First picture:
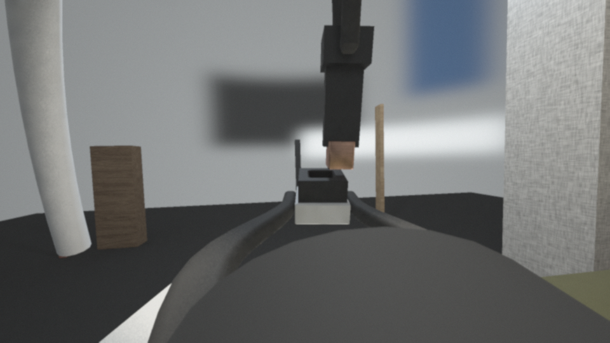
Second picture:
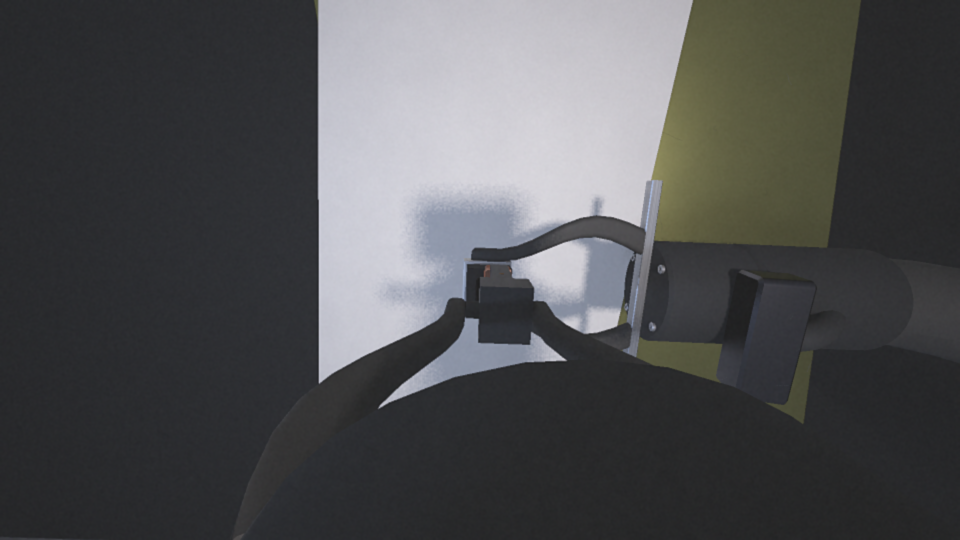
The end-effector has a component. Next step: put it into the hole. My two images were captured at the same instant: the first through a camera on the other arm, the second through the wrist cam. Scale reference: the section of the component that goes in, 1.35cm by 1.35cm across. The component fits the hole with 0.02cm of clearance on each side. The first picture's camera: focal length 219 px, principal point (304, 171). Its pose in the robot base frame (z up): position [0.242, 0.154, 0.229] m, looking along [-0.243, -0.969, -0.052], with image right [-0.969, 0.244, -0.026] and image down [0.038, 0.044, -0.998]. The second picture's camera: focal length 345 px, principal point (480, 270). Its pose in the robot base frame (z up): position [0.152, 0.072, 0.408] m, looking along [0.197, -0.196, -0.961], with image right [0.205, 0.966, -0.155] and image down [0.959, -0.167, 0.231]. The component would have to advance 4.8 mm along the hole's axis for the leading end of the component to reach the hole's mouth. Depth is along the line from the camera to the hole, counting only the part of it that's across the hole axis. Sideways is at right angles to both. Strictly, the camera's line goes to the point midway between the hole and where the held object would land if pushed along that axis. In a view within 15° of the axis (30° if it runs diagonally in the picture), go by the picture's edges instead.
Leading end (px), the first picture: (338, 167)
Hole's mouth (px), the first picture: (321, 173)
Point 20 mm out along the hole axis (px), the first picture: (322, 138)
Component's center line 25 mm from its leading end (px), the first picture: (341, 119)
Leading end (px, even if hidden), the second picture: (496, 277)
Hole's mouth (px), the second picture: (489, 290)
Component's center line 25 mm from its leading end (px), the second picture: (499, 288)
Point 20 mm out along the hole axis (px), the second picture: (492, 301)
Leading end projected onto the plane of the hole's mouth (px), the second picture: (495, 275)
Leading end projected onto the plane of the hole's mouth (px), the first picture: (338, 175)

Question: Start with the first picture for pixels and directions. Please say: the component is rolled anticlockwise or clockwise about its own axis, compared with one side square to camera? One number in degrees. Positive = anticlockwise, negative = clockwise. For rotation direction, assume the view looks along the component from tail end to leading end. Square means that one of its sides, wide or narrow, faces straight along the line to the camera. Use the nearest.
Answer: 9

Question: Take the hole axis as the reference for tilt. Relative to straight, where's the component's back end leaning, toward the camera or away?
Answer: It's leaning away from the camera.

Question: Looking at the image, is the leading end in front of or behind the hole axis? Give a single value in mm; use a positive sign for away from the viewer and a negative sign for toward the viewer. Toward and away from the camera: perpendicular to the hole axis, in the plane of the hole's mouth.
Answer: -2

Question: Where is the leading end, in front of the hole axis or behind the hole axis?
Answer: In front
